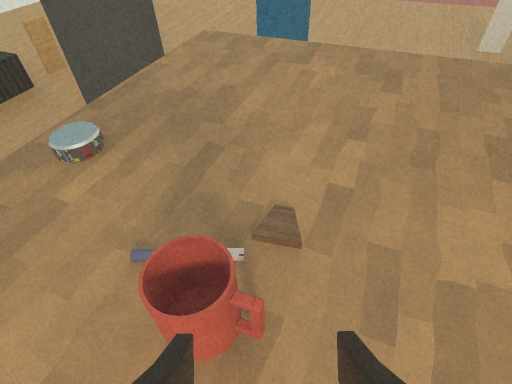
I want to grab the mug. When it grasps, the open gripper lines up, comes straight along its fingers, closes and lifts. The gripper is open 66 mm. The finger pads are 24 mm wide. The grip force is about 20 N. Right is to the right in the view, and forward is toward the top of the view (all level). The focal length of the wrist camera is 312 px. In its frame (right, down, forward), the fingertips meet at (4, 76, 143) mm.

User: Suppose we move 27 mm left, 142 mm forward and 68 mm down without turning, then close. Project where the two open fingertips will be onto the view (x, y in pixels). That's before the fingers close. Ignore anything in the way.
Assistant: (199, 220) and (269, 219)

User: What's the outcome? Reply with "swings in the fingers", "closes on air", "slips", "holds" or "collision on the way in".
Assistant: closes on air

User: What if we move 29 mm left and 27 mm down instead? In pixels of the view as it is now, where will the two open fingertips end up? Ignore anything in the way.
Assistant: (147, 377) and (273, 375)

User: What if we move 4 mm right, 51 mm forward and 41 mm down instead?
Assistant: (221, 297) and (320, 295)

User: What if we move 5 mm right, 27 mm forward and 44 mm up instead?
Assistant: (196, 255) and (353, 252)

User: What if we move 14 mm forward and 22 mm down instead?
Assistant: (204, 344) and (326, 342)

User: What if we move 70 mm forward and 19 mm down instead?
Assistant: (213, 254) and (313, 252)

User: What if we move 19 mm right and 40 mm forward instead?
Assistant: (238, 280) and (358, 278)

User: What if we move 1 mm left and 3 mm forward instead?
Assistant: (193, 351) and (334, 349)

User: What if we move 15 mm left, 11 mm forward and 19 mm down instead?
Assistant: (173, 349) and (298, 347)
